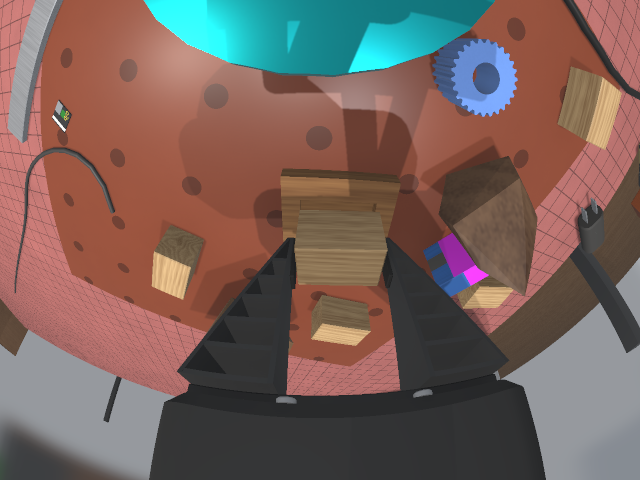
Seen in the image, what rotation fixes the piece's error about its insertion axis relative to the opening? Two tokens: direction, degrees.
clockwise 2.8
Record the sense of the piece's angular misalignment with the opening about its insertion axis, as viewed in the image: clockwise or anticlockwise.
anticlockwise
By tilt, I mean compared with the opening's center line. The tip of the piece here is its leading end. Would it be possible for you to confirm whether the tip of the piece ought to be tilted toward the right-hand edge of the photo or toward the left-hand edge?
It ought to be tilted toward the left-hand edge.
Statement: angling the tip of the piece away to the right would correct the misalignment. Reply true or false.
false
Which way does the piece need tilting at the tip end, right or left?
Left
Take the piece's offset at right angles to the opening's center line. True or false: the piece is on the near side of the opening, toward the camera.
True
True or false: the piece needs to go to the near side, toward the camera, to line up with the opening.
False
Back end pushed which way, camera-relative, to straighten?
Toward the camera.
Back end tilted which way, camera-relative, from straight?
Away from the camera.
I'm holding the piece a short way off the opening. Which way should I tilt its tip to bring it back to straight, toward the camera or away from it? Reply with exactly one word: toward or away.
away
